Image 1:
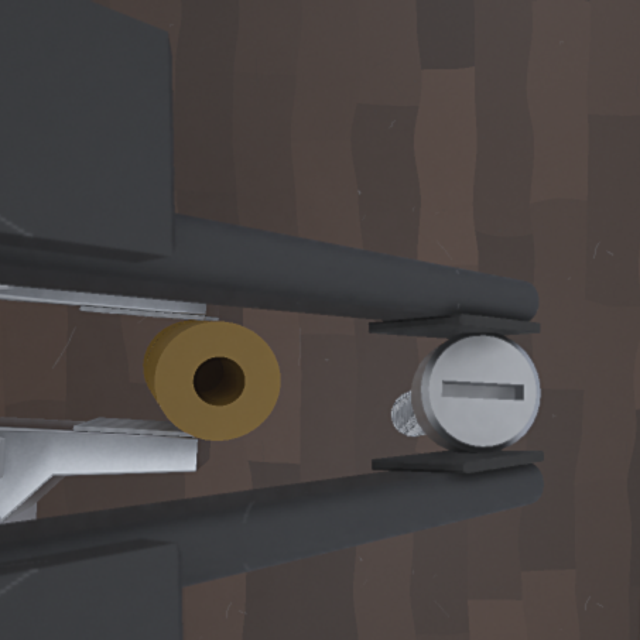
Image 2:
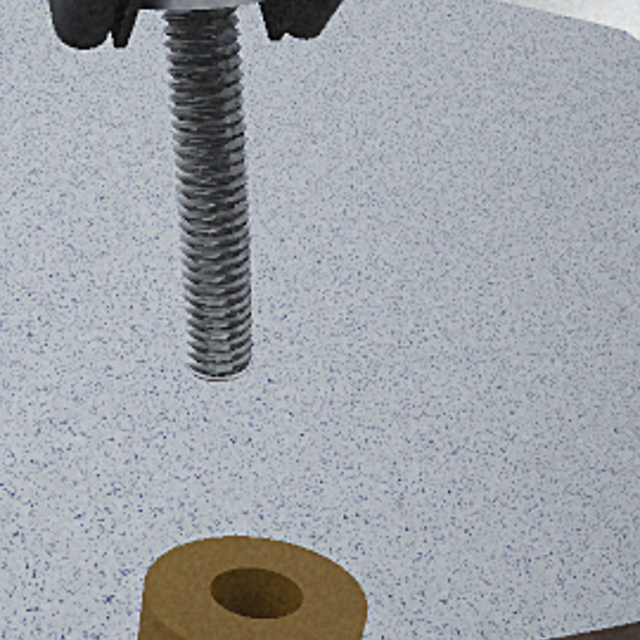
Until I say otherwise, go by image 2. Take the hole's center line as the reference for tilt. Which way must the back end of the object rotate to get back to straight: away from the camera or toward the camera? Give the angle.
Away from the camera, 12°

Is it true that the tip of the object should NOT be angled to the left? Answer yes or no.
no

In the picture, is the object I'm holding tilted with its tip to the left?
No

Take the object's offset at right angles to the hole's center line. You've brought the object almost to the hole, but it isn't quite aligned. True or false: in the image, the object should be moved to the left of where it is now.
False

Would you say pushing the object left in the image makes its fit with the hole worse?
Yes

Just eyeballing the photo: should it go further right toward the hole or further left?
It should go further right.

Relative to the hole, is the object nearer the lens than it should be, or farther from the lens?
Farther

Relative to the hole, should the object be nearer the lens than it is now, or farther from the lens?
Nearer

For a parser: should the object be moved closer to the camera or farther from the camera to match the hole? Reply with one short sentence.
It should be moved closer to the camera.
